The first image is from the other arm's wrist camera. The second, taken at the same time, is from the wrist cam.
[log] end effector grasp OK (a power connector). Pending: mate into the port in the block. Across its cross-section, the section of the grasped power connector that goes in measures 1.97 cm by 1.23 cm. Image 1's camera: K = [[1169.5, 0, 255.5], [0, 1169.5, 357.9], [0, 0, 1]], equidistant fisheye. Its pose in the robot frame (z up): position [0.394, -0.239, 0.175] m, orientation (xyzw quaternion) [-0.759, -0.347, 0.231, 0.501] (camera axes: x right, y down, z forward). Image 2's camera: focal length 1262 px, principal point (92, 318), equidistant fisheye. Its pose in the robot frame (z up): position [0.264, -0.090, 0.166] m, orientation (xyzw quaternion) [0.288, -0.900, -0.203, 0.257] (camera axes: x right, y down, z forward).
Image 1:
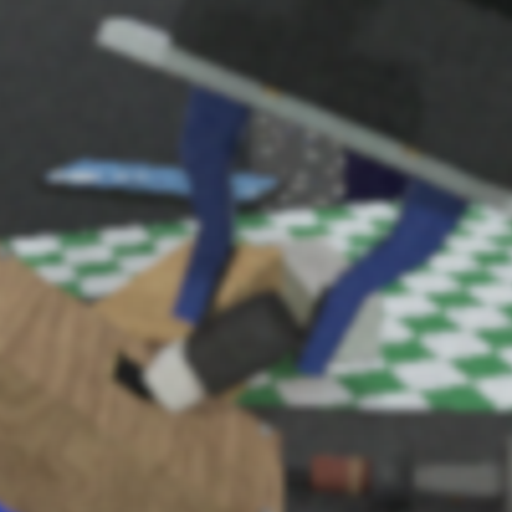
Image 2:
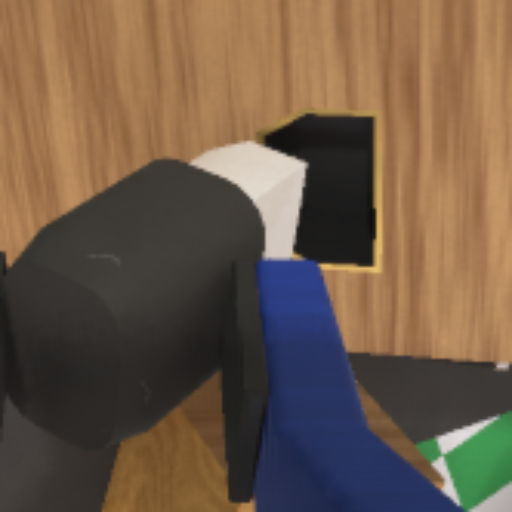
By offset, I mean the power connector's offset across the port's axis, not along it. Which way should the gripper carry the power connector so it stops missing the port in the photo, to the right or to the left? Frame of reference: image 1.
It should carry it to the left.

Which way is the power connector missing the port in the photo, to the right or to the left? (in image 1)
It's missing it to the right.

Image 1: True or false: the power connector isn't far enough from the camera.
False

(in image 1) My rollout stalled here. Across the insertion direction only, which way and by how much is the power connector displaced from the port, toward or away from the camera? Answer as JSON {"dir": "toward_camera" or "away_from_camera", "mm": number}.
{"dir": "away_from_camera", "mm": 4.1}

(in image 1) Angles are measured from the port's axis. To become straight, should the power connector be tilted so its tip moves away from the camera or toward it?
It should be tilted so its tip moves toward the camera.

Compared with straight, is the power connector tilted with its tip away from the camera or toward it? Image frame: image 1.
It's tilted with its tip away from the camera.

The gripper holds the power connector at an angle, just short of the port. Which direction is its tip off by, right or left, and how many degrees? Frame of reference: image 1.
Left, 21 degrees

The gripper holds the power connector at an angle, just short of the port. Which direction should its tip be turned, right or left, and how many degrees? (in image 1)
Right, 21 degrees

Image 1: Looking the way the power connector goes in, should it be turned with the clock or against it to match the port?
Against it
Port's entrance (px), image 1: (134, 377)
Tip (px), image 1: (166, 382)
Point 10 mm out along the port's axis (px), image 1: (156, 348)
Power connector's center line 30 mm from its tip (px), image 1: (264, 328)
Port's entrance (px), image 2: (320, 191)
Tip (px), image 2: (249, 219)
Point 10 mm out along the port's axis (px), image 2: (308, 237)
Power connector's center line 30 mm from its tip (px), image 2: (92, 333)
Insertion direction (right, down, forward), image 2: [0.28, -0.59, 0.76]
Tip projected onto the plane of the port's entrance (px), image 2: (253, 207)
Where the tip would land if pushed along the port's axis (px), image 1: (160, 390)

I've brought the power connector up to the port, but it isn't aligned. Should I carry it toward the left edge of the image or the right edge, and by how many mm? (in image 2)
The right edge, 6.9 mm

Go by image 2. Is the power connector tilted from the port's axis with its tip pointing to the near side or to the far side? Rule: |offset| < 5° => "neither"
neither
